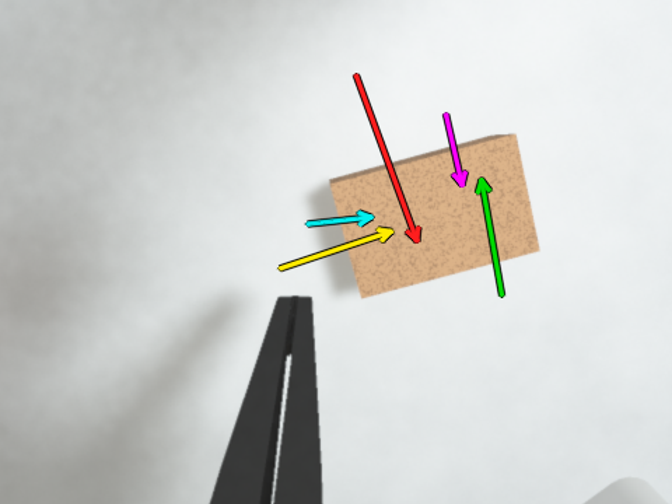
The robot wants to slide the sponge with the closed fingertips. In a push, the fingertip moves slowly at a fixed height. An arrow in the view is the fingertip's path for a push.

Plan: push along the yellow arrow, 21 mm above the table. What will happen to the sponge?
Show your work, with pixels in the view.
The push goes from [280, 268] to [391, 231].
In the view, it goes mostly right.
The center of mass is at [429, 213]. Projected to the push's height, it's at [433, 216].
The push's line passes through the center of mass.
Pushing right, through the center of mass, slides it with almost no turn.
Answer: It slides along with almost no turn.
